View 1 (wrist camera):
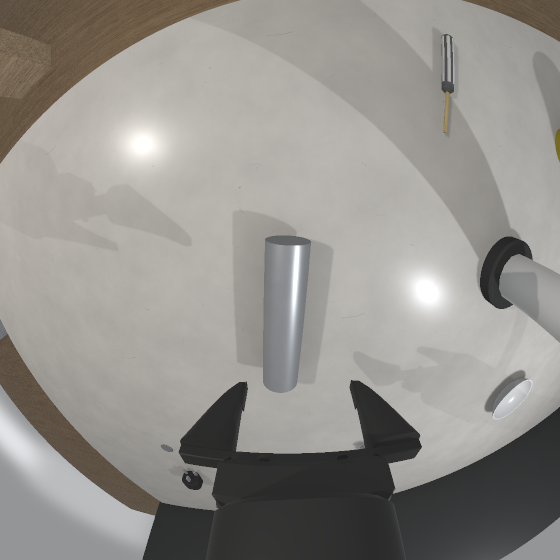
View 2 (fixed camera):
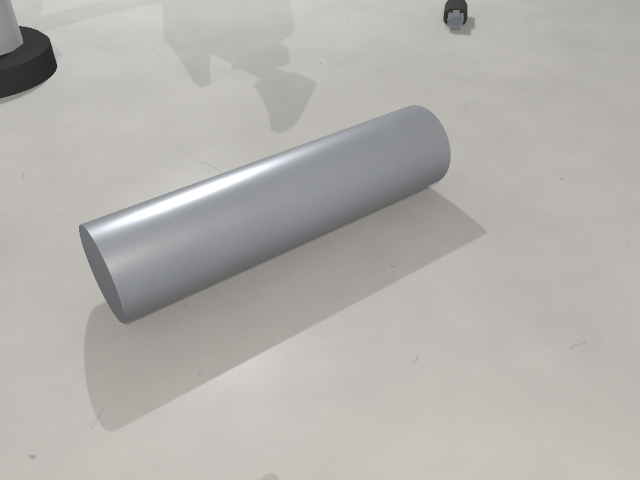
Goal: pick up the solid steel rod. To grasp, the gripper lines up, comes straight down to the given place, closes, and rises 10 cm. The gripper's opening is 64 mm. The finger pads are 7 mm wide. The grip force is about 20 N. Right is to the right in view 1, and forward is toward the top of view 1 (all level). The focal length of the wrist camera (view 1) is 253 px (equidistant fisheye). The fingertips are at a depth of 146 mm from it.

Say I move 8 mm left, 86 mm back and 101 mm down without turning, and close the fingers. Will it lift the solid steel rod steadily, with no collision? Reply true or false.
false

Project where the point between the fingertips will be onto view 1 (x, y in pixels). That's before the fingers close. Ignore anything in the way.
[285, 375]

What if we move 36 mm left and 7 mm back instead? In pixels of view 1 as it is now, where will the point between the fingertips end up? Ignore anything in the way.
[242, 391]

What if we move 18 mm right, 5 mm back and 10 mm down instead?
[325, 380]

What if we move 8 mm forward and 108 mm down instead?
[295, 298]

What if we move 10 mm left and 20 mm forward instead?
[283, 362]

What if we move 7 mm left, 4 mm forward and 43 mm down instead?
[287, 341]

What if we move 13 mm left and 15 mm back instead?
[277, 401]

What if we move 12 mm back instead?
[298, 398]

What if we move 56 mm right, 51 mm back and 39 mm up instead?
[379, 469]
